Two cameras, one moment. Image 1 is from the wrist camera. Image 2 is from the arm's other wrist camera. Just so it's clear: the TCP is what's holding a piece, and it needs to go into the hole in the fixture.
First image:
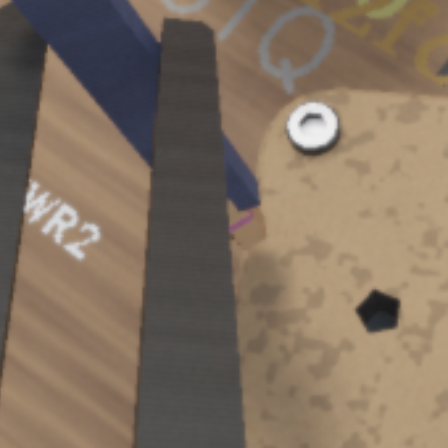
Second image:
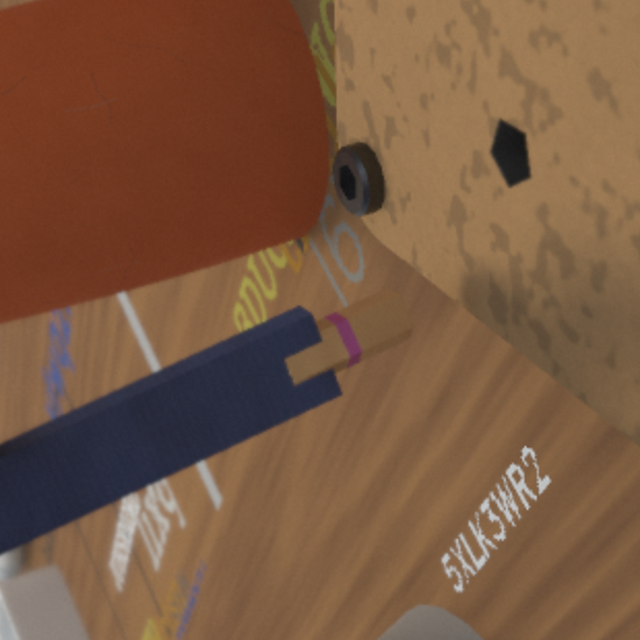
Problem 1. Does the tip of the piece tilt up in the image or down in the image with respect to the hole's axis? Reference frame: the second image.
Up

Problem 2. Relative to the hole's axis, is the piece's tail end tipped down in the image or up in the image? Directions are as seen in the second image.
Down

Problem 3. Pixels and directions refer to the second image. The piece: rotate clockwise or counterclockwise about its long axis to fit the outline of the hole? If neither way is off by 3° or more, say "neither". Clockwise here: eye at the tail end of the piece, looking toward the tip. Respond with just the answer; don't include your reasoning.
Clockwise

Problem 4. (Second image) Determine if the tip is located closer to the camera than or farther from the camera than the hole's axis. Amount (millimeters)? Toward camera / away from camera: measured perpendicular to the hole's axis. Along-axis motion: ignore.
Farther, 11.3 mm

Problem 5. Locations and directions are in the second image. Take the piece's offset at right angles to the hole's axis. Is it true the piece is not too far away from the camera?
No

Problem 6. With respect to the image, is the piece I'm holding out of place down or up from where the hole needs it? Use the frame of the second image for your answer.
down

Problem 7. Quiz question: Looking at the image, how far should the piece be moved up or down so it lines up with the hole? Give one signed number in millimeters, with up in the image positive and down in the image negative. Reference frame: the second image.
+8.1 mm

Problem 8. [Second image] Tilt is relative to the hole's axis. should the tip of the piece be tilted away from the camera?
yes

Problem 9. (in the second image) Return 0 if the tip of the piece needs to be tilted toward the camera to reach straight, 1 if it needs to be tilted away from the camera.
1

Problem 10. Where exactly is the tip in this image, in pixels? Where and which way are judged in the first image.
(249, 231)

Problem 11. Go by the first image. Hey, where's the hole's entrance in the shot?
(378, 311)

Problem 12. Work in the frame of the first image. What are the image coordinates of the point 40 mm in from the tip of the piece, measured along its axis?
(77, 8)

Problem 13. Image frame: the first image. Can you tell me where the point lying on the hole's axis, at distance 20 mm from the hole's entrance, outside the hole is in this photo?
(359, 237)

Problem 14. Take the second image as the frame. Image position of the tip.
(401, 312)

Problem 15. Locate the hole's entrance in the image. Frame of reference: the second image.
(510, 154)

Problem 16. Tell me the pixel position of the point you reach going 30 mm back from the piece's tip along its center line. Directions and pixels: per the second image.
(19, 490)

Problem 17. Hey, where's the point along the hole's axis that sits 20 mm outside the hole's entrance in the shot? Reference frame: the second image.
(226, 236)

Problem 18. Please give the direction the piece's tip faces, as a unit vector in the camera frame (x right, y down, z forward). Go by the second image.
[0.91, -0.42, 0.04]

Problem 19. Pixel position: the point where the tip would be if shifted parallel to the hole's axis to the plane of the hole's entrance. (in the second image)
(459, 294)

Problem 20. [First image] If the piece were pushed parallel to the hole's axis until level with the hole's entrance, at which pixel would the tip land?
(257, 248)

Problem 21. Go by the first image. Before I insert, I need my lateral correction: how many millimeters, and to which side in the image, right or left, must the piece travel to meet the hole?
9.4 mm, right

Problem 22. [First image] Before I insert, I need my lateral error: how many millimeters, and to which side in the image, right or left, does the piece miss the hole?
9.4 mm, left

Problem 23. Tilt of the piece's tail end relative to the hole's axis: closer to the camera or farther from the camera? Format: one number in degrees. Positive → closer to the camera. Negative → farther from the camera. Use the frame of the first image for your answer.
-9

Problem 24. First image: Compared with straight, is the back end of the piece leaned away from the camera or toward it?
Away from the camera
